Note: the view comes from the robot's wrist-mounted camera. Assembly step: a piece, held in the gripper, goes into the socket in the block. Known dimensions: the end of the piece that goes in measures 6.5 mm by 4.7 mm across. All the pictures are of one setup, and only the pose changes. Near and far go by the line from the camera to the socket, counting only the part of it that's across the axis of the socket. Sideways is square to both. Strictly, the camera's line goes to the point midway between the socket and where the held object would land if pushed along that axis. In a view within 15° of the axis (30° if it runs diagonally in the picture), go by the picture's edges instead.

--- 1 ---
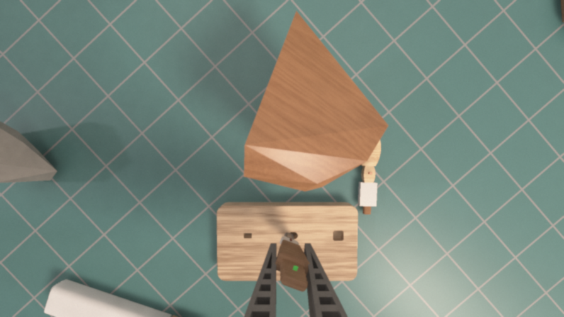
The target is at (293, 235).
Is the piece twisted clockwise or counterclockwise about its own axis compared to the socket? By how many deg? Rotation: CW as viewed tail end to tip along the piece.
clockwise, 21°
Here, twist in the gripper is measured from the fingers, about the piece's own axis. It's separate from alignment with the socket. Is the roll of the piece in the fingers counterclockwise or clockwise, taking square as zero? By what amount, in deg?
clockwise, 21°
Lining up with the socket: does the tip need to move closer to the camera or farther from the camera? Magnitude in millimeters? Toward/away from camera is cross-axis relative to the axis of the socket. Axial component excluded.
farther, 0.5 mm
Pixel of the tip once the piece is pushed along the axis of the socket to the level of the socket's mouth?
(288, 235)
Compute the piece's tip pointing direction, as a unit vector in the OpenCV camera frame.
[0.00, -0.03, 1.00]

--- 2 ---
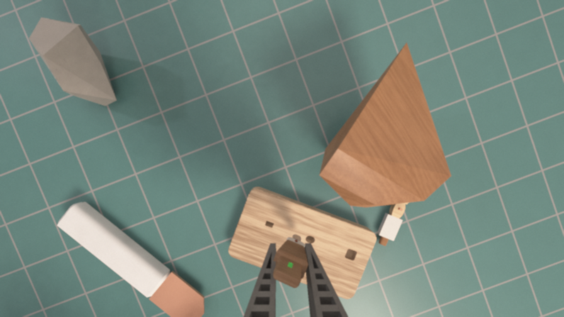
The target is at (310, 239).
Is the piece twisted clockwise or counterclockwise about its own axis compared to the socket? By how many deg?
counterclockwise, 2°
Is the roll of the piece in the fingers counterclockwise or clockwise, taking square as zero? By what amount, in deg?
clockwise, 19°
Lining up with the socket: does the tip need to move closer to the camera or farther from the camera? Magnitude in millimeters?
farther, 6.6 mm
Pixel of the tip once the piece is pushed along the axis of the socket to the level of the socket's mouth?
(295, 234)
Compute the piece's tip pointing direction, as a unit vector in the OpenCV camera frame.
[0.18, 0.02, 0.98]

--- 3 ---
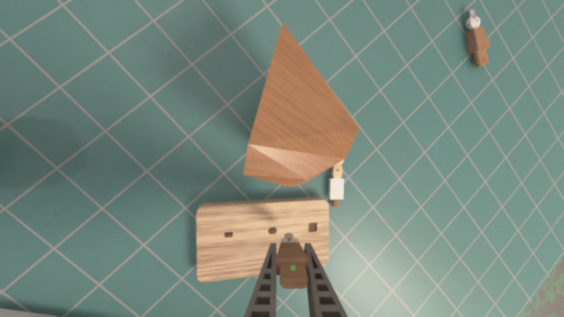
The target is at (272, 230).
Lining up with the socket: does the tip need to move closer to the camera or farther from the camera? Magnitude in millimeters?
closer, 4.7 mm
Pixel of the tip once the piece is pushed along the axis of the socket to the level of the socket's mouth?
(284, 229)
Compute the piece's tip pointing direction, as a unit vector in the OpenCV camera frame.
[0.00, -0.03, 1.00]

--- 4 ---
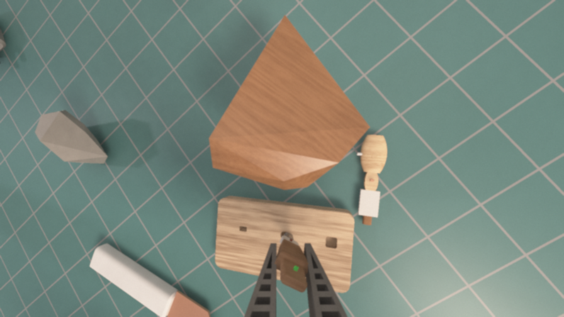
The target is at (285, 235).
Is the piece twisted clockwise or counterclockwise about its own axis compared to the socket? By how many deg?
clockwise, 23°
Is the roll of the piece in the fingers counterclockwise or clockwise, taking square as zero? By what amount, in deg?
clockwise, 26°
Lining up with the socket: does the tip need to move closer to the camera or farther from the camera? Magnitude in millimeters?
farther, 1.4 mm
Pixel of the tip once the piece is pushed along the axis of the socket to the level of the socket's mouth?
(288, 235)
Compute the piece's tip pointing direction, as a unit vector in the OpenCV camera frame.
[0.00, -0.03, 1.00]

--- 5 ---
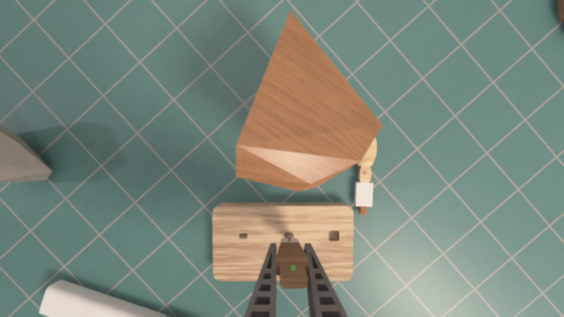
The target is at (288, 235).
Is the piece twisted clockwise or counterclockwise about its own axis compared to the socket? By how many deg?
0°
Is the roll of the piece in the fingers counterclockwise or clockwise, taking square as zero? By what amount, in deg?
0°
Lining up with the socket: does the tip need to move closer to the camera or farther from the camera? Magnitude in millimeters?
0.0 mm
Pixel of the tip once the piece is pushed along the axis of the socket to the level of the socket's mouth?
(288, 235)
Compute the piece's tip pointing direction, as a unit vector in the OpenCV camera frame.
[0.00, -0.03, 1.00]

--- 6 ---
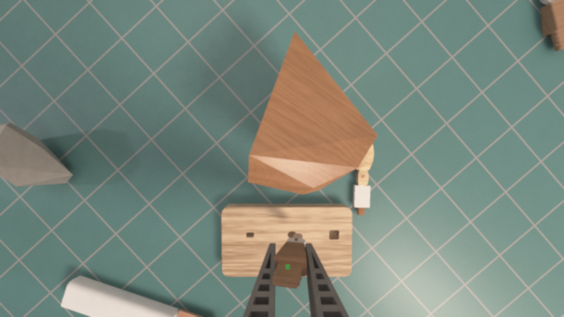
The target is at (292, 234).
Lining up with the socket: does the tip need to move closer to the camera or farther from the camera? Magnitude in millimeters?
farther, 3.2 mm
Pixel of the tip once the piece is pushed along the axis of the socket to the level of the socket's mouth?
(296, 229)
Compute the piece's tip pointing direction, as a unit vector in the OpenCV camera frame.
[0.20, -0.03, 0.98]

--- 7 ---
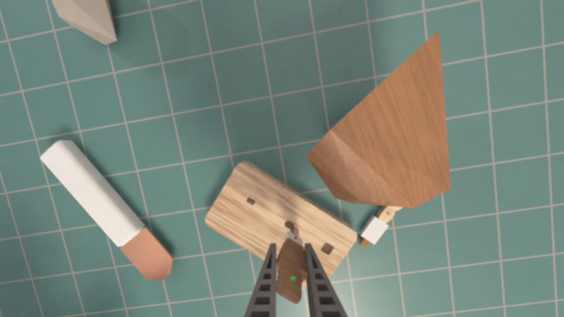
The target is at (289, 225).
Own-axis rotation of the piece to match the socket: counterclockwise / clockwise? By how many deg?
0°
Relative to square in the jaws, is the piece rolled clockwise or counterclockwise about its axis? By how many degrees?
clockwise, 31°
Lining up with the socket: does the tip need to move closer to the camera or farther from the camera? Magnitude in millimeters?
closer, 3.1 mm
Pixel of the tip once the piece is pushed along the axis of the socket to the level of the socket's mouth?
(294, 229)
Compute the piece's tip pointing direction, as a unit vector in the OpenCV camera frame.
[0.13, -0.23, 0.96]

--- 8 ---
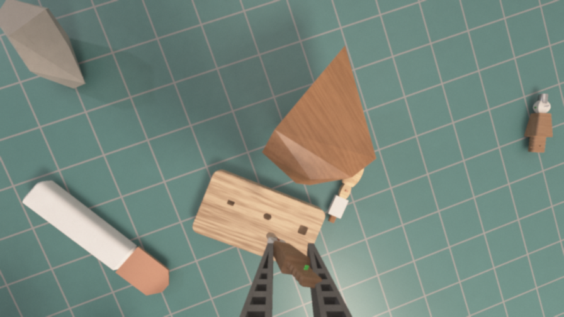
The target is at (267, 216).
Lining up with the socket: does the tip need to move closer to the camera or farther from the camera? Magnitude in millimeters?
closer, 4.0 mm
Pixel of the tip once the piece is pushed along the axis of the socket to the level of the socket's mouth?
(269, 221)
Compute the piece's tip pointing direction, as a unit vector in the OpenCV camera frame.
[-0.41, -0.08, 0.91]
